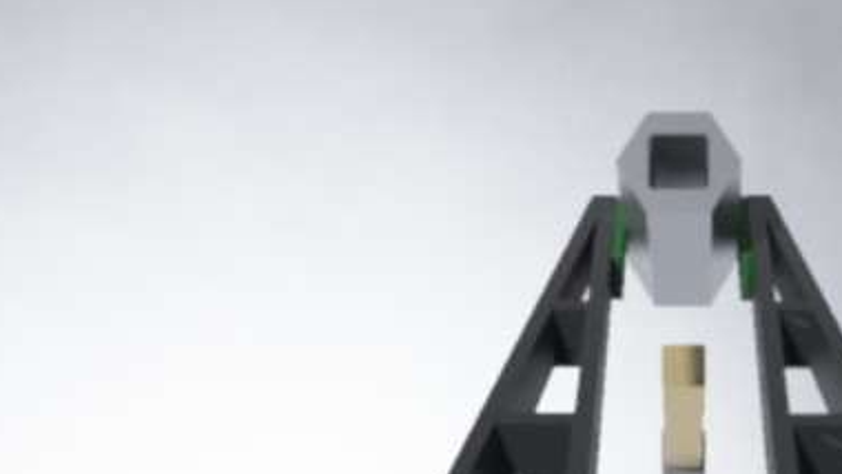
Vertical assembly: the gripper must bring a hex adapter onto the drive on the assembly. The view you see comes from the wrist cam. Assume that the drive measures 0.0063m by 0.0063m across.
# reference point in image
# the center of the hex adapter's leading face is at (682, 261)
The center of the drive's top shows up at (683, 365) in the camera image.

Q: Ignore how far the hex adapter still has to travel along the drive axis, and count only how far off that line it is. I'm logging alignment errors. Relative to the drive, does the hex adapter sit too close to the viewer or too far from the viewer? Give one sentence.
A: It sits too far from the viewer.

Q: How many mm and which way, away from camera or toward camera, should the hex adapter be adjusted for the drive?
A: 4.4 mm toward the camera.

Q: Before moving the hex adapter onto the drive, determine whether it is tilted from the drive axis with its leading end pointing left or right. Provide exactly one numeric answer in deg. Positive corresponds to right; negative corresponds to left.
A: 1

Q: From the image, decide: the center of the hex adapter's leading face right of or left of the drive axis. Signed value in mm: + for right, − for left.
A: -0.1

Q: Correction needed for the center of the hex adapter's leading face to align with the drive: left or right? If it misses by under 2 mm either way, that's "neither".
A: neither

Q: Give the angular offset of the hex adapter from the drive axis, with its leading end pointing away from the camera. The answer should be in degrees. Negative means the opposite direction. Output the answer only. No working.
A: -1

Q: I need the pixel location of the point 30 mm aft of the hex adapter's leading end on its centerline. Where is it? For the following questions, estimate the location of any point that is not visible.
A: (678, 164)

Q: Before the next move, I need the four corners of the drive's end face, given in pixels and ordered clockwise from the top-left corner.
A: (661, 343), (705, 344), (705, 387), (661, 386)

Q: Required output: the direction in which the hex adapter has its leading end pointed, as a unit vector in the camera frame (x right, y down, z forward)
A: [0.04, 0.49, 0.87]

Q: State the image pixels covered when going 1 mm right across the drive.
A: 6.9

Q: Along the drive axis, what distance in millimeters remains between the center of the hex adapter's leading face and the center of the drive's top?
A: 31.9 mm

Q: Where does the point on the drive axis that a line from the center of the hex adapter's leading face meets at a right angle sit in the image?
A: (683, 294)

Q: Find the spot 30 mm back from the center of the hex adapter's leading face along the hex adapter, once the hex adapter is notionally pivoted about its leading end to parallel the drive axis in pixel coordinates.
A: (682, 169)

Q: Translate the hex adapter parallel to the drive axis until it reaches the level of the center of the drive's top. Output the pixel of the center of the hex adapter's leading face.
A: (682, 335)
